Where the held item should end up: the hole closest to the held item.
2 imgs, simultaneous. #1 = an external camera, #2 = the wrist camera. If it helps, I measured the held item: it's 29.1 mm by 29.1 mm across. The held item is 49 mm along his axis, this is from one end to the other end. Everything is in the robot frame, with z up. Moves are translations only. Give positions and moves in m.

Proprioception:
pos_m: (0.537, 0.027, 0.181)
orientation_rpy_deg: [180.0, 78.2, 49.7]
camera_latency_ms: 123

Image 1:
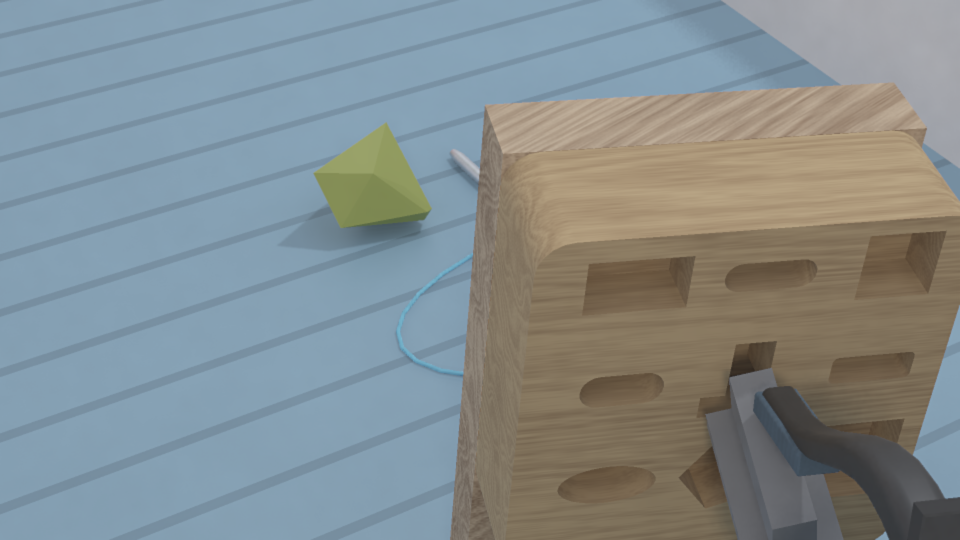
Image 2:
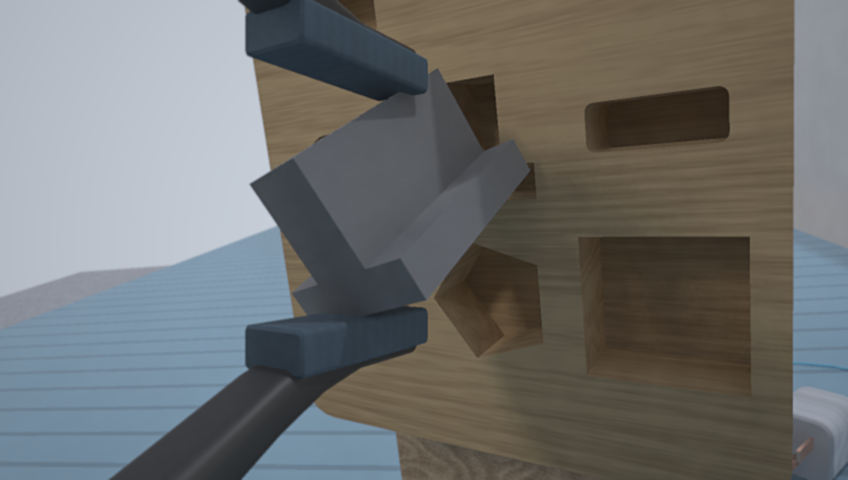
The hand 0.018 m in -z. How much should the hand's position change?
(0.000, 0.000, -0.018)
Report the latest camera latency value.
123 ms
